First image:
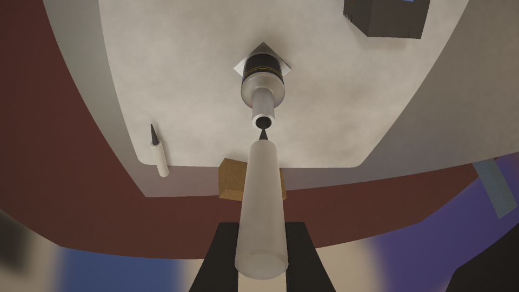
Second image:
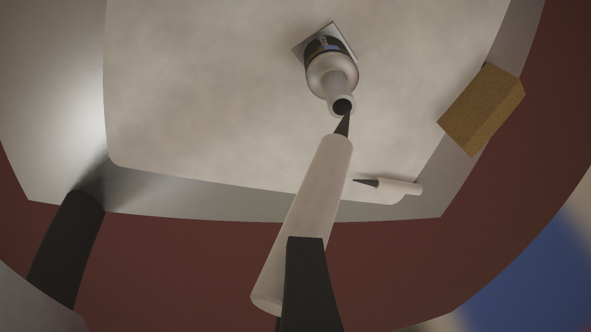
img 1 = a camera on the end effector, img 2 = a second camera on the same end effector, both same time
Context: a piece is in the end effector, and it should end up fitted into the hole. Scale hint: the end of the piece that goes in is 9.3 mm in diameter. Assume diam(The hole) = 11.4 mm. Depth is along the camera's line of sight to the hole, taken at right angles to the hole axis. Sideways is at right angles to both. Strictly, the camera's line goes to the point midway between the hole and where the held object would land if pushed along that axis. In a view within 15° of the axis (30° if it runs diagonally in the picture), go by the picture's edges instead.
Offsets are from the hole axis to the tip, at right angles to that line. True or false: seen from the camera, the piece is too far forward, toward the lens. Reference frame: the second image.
False

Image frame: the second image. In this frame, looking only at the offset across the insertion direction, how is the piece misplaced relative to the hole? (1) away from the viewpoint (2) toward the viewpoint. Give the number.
1

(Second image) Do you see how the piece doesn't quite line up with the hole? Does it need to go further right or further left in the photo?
It needs to go further left.

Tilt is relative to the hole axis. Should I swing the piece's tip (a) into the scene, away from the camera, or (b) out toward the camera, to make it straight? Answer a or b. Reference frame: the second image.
b

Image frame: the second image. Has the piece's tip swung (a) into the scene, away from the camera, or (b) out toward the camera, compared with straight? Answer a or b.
a

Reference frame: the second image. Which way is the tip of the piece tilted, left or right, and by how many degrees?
Right, 17 degrees
